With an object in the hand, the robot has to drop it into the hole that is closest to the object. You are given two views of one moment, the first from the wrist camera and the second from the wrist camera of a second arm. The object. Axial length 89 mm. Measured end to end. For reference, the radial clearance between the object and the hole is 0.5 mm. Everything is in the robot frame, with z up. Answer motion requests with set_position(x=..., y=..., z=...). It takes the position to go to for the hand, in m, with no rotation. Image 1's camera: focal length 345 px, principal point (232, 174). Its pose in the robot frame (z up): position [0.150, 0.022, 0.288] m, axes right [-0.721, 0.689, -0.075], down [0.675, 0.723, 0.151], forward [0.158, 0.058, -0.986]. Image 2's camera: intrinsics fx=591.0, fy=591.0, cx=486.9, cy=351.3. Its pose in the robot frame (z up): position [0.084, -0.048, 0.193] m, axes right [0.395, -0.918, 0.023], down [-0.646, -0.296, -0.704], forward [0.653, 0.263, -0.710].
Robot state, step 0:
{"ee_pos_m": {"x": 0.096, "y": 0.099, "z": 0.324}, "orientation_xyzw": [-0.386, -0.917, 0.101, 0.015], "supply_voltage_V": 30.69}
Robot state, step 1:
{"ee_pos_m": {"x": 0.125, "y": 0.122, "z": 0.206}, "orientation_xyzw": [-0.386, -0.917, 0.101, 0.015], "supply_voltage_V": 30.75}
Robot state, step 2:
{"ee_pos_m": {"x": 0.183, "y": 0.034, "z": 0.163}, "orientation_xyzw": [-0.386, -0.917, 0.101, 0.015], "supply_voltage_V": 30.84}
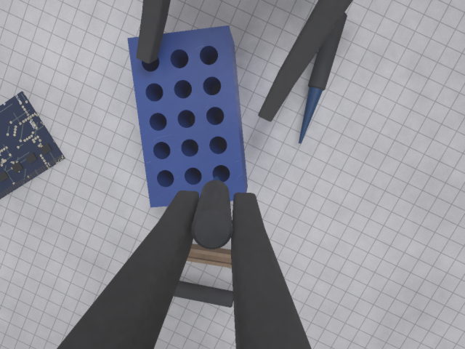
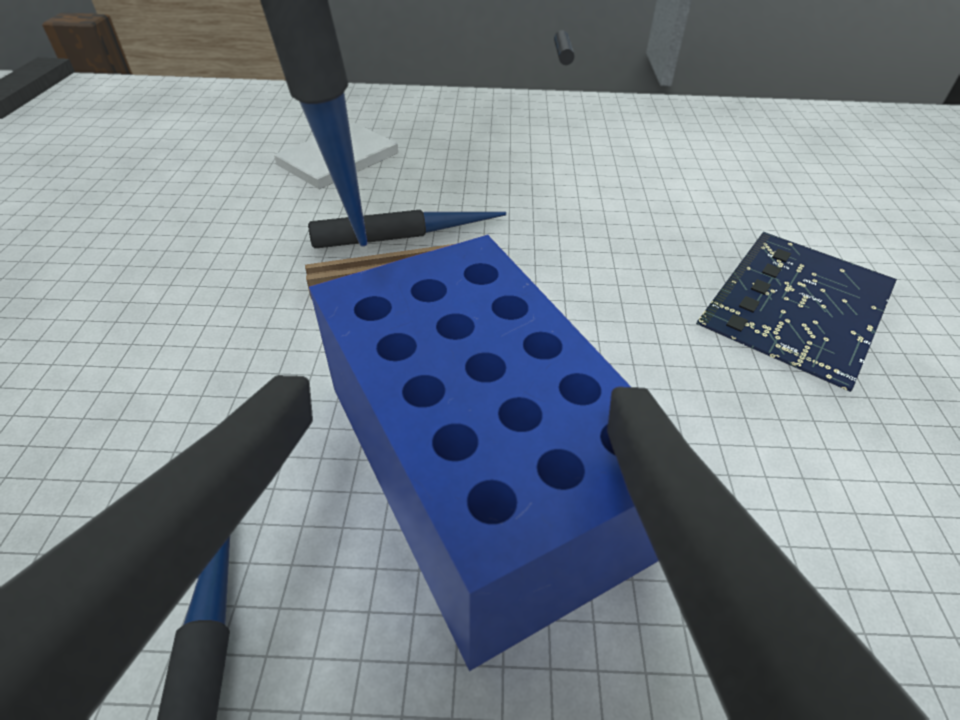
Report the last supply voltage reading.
30.84 V
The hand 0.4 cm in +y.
set_position(x=0.183, y=0.038, z=0.163)
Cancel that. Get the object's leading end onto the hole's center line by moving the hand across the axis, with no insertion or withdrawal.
set_position(x=0.184, y=0.035, z=0.163)
